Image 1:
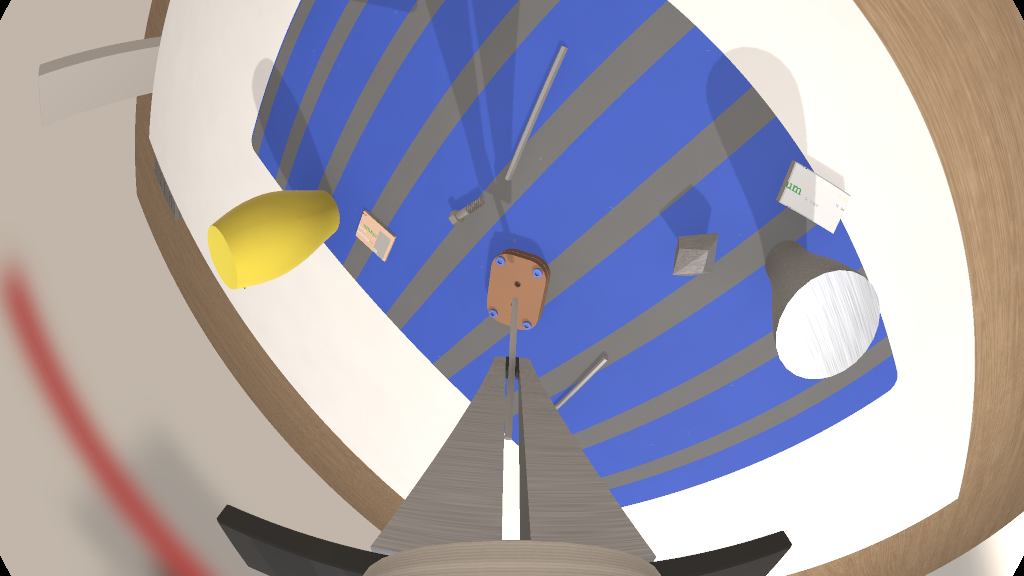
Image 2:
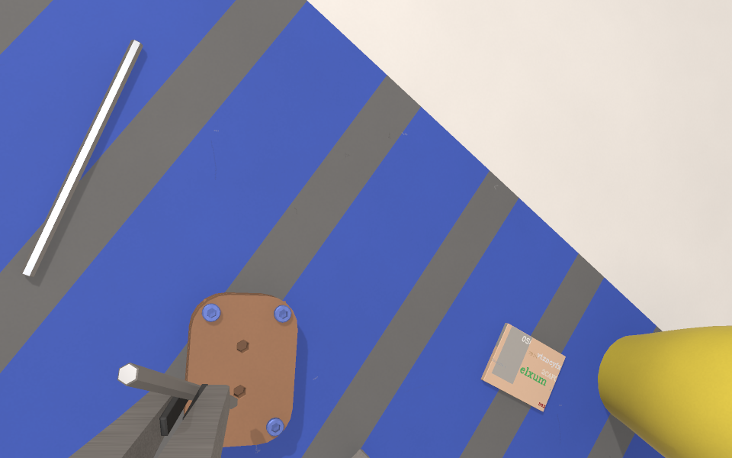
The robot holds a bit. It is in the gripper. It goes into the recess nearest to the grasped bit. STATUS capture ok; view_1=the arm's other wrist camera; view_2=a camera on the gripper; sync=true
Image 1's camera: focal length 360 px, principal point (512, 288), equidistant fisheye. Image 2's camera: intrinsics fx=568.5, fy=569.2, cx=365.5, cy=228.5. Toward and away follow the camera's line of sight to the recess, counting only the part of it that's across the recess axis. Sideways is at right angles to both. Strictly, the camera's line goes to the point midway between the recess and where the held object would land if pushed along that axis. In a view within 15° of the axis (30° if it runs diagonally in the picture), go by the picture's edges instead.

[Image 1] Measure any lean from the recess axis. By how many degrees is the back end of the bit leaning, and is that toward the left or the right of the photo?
28°, toward the right.

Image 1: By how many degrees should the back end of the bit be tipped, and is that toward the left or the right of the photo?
28°, toward the left.

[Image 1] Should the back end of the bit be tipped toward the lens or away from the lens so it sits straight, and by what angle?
Toward the lens, 8°

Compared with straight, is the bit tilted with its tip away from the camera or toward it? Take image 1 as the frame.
It's tilted with its tip toward the camera.

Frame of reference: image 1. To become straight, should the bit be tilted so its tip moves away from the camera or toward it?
It should be tilted so its tip moves away from the camera.

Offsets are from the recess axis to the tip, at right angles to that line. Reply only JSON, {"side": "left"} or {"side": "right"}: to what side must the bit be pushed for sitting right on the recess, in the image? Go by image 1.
{"side": "left"}

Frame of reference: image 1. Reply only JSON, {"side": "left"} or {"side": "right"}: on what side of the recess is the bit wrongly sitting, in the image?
{"side": "right"}
